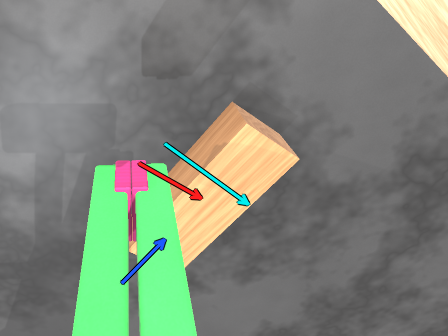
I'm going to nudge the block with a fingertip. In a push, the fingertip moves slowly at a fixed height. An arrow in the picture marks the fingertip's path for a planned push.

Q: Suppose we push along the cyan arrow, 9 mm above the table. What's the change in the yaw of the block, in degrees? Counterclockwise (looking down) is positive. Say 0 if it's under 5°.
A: -59
